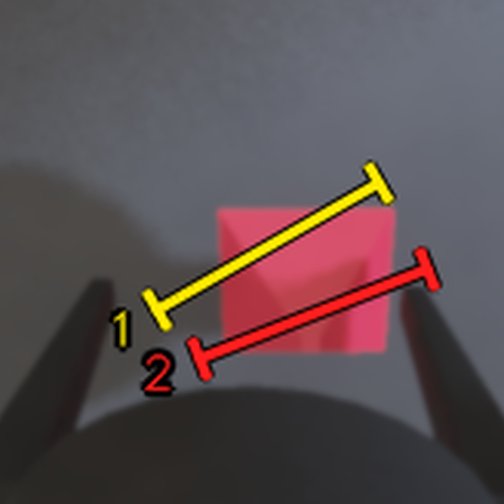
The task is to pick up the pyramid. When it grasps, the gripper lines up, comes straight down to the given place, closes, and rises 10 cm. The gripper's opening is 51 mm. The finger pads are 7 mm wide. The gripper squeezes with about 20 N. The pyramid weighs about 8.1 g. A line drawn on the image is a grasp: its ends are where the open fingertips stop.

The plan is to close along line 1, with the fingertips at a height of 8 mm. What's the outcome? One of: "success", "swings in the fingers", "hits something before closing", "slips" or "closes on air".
slips
